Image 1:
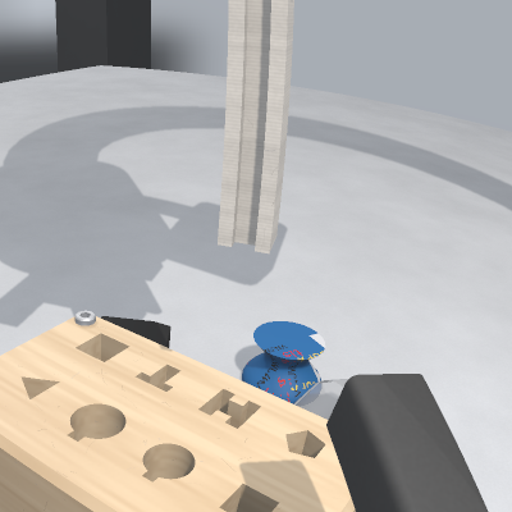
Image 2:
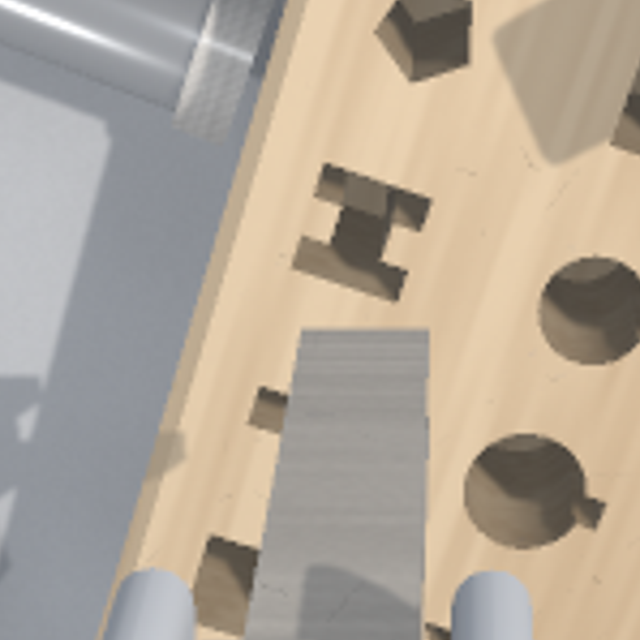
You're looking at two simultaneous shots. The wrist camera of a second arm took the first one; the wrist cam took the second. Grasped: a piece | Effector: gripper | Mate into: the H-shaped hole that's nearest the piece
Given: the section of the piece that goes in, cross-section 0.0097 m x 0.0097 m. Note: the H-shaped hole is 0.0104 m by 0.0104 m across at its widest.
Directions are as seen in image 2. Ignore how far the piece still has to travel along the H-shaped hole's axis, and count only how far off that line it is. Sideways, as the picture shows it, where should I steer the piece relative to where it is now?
Further left
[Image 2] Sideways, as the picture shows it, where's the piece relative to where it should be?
Too far right
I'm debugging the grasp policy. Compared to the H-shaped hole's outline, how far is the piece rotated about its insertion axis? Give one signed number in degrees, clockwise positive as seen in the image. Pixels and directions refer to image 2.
-19°
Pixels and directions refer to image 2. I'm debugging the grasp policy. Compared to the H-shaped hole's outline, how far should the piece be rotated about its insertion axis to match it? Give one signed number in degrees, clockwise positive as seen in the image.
19°
